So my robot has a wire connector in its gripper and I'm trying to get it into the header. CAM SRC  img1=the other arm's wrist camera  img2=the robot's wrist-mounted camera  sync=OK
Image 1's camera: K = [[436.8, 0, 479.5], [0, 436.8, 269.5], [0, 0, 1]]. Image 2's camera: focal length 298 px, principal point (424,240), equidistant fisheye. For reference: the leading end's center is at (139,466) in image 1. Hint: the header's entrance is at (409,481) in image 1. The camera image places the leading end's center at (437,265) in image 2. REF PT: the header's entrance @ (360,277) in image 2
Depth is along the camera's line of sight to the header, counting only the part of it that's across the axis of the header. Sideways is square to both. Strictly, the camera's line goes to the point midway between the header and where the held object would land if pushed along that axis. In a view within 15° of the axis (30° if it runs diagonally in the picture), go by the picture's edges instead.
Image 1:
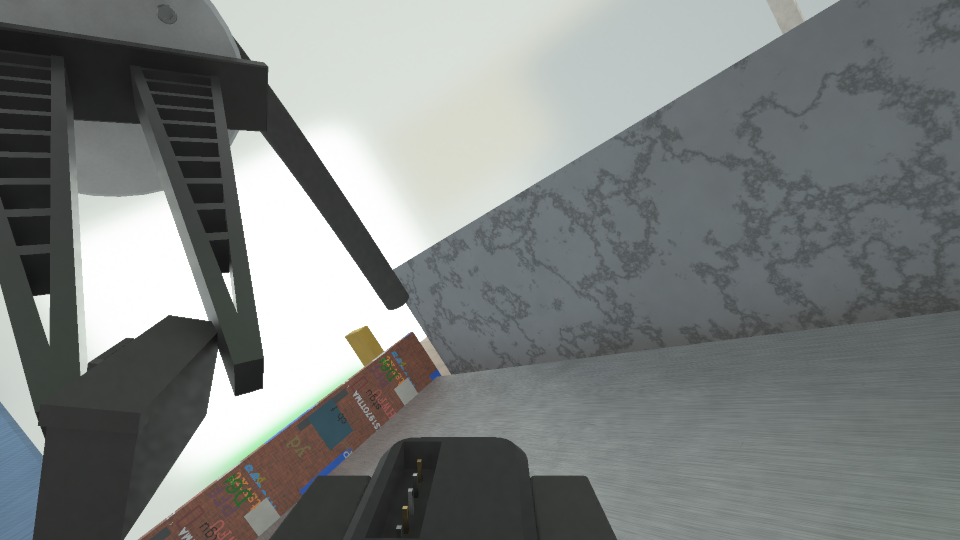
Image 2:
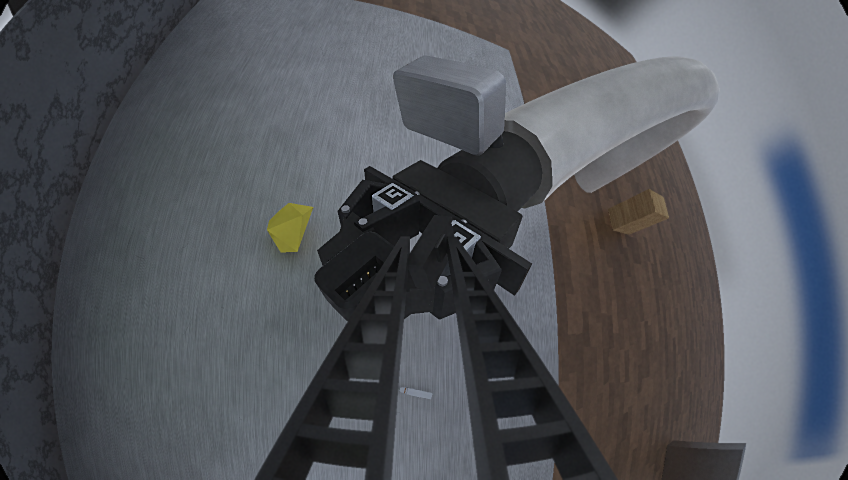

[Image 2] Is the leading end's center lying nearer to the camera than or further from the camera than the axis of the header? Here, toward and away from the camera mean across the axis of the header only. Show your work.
Image 2: leading end at (437,265), header at (360,277)
Image 1: leading end at (139,466), header at (409,481)
Let g be the gap along the axis, d the offset away from image 2's camera, and s the offset to the right in image 2
s ≈ 31.7 mm
In image 2 it looks -6.4 mm out along the axis: 0.56 g + 0.81 d - 0.18 s = -6.4
In image 1 it looks 5.4 mm out along the axis: 0.84 g - 0.41 d - 0.36 s = 5.4
Solving: g = 14.7 mm, d = -11.0 mm
Answer: nearer

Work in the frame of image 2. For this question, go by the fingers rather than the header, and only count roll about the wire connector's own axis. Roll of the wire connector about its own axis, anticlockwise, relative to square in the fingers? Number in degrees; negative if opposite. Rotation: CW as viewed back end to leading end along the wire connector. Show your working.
Across its leading end, its midline runs from (429,264) to (445,267)
Square in the fingers, that would run from (428,267) to (445,264)
So it's rolled about 26° clockwise
Answer: -26

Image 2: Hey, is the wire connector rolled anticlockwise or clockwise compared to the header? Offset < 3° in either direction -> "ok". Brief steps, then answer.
Across its leading end, its midline runs from (429,264) to (445,267)
Matched to the header, that would run from (431,262) to (443,269)
So it's rolled about 17° anticlockwise
Answer: anticlockwise

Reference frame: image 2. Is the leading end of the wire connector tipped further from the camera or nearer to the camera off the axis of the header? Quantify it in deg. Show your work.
Leading end at (437,265)
10 mm back along its center line: (431,247)
If it were straight, that would be at (437,250)
The difference has a component of 4.7 px further from the camera
At about 2.27 px/mm, that's 4.7 / 2.27 = 2.1 mm
Its back end leans asin(2.1 / 10) = 12° that way, so its leading end points nearer to the camera
Answer: 12° nearer

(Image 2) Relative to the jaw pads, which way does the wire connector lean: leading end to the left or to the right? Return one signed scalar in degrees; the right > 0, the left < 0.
+13

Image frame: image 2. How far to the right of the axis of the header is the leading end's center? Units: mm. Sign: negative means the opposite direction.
+31.7

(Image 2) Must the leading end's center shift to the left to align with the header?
yes

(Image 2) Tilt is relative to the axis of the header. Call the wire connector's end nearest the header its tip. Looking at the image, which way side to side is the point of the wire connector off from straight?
Right
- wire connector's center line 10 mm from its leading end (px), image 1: (152,388)
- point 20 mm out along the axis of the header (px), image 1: (404,363)
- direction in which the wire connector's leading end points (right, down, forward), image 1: [-0.25, 0.96, 0.13]
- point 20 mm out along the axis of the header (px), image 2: (350,250)
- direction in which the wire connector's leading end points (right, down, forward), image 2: [0.23, 0.73, 0.64]
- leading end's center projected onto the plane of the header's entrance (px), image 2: (436,284)

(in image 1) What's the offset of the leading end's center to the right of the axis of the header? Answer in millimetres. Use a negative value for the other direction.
-33.3

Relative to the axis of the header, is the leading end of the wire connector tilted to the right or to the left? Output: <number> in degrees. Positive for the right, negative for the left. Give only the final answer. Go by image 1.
-14

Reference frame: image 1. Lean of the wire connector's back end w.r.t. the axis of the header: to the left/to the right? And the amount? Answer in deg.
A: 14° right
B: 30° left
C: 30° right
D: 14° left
A
